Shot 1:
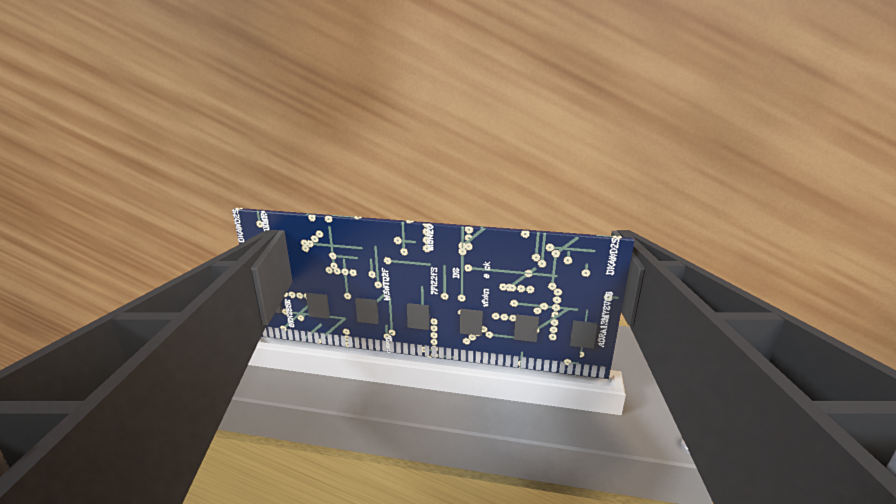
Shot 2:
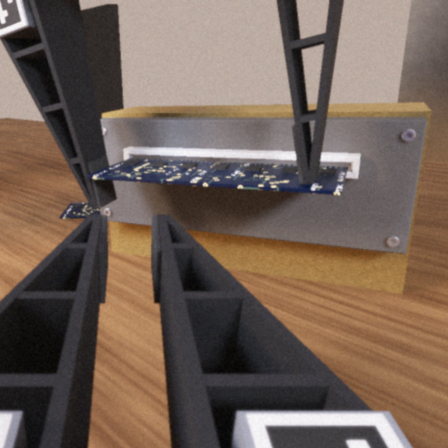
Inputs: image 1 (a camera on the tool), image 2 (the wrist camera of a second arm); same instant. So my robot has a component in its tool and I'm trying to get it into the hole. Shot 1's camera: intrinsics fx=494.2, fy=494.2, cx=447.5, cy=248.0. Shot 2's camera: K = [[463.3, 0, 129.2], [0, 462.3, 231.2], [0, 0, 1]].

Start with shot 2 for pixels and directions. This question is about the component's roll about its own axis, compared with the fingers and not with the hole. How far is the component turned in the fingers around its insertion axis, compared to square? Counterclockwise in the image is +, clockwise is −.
-11°
